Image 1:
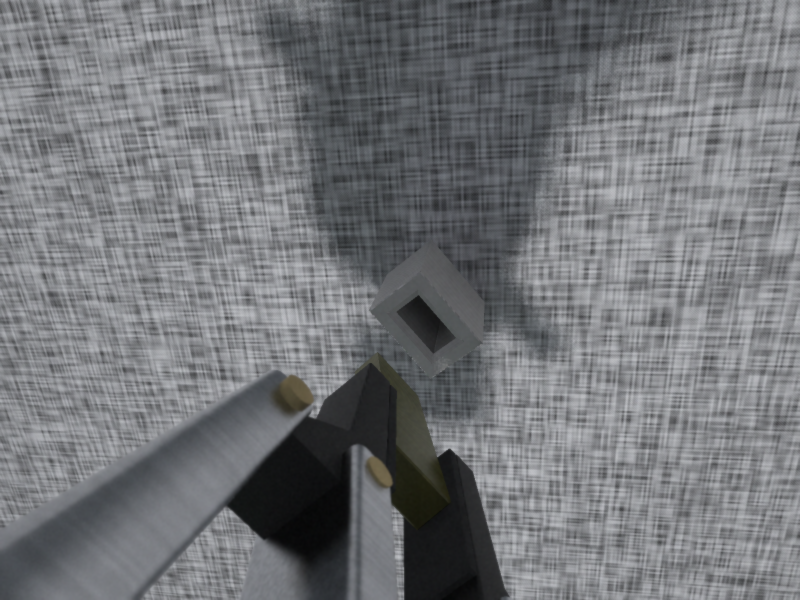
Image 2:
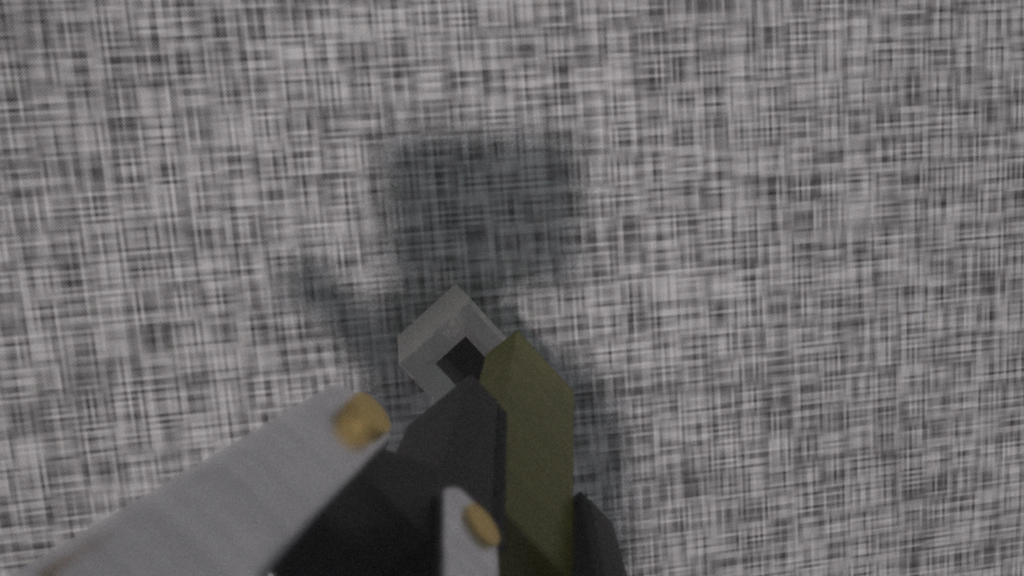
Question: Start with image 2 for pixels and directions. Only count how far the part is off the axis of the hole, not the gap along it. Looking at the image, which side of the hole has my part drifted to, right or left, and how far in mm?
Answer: Right, 8.0 mm
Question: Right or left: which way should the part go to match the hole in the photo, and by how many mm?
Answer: Left, 8.0 mm
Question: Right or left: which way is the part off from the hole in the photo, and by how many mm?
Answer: Right, 8.0 mm
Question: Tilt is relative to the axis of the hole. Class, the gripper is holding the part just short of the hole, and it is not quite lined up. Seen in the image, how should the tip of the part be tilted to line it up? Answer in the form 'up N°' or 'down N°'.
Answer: down 12°
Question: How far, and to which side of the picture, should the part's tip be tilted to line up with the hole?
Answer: 13° to the left
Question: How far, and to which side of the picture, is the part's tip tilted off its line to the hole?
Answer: 13° to the right
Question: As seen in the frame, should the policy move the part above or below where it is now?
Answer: Below
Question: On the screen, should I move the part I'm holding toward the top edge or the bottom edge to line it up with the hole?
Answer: bottom
